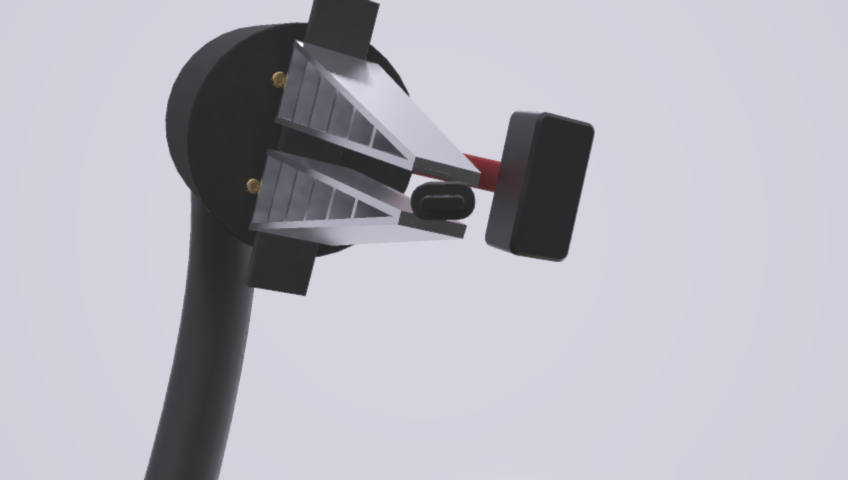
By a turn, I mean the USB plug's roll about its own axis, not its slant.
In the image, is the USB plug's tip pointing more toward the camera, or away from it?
Toward

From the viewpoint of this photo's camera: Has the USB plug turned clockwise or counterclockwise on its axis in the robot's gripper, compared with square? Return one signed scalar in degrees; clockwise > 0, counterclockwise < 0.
-16

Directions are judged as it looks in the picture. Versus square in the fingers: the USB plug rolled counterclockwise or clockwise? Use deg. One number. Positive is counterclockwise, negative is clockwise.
16

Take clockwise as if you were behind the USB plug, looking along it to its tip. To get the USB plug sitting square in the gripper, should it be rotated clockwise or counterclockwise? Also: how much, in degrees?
16° counterclockwise

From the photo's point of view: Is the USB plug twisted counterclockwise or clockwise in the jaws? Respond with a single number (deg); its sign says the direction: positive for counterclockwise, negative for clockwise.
16
